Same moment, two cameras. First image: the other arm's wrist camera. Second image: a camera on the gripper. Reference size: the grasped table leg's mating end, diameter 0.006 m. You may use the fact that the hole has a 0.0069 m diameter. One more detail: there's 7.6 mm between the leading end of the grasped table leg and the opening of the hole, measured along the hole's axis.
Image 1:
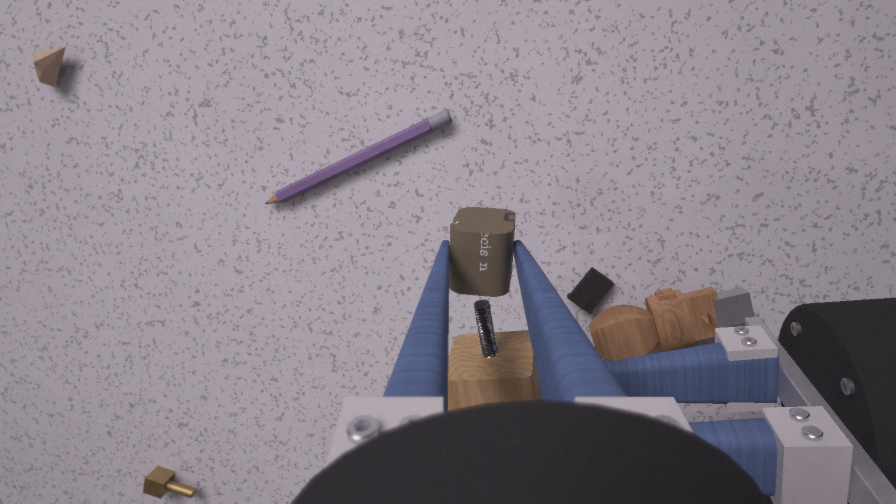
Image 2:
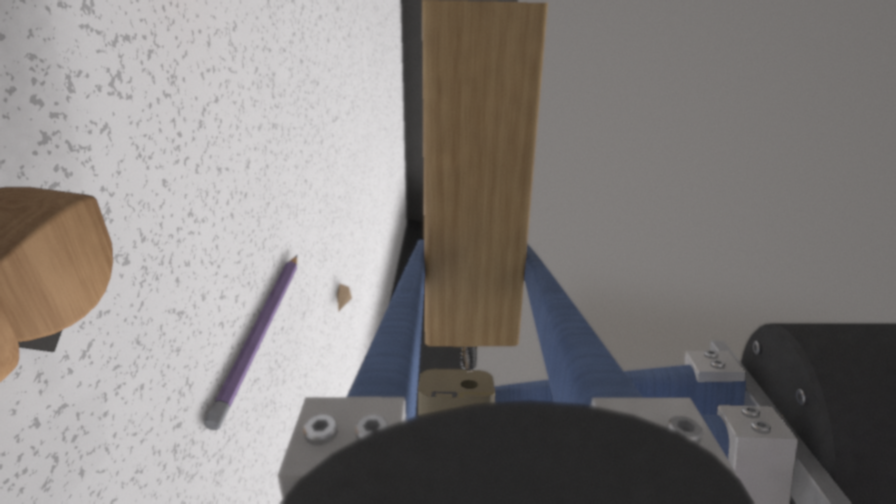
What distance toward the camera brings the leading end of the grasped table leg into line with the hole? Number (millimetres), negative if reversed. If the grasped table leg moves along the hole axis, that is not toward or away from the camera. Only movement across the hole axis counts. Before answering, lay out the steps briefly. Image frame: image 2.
Image 2: tip at [468, 365], hole at [469, 384]
Image 1: tip at [481, 302], hole at [483, 284]
Let g be the gap along the axis, d the offset away from image 2's camera, and s the offset to the right in image 2
s ≈ -0.4 mm
In image 2 it looks 6.8 mm out along the axis: 0.87 g + 0.5 d = 6.8
In image 1 it looks -0.5 mm across the axis (right is positive): -1.0 d - 0.05 s = -0.5
Solving: g = 7.5 mm, d = 0.5 mm
Answer: 0.5
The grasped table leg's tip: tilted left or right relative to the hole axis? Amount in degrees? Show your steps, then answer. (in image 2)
Tip at [468, 365]
50 mm back along its center line: [473, 247]
If it were straight, that would be at [472, 238]
The difference has a component of 0.8 px right
At about 2.9 px/mm, that's 0.8 / 2.9 = 0.3 mm
Its back end leans asin(0.3 / 50) = 0° that way
Answer: 0°
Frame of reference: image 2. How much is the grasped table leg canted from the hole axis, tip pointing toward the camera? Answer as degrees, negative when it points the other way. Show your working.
If it were straight, the grasped table leg would be seen about 62° from end-on
It's seen about 51° from end-on
Its back end leans 62 - 51 = 11° toward the camera, so its tip points away from the camera
Answer: -11
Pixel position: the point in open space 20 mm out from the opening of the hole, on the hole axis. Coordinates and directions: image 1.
[481, 334]
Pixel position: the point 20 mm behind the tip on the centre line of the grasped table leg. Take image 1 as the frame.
[489, 351]
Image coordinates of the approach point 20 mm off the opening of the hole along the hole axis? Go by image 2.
[470, 336]
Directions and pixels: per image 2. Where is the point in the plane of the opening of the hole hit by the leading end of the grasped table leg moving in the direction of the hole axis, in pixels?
[468, 383]
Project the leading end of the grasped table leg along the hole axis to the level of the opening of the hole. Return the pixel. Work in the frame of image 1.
[482, 283]
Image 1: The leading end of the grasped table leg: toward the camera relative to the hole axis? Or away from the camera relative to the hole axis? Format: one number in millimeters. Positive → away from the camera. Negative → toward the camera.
0.4
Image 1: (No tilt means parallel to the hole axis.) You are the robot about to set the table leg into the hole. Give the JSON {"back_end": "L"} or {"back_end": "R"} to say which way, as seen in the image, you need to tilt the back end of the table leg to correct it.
{"back_end": "L"}
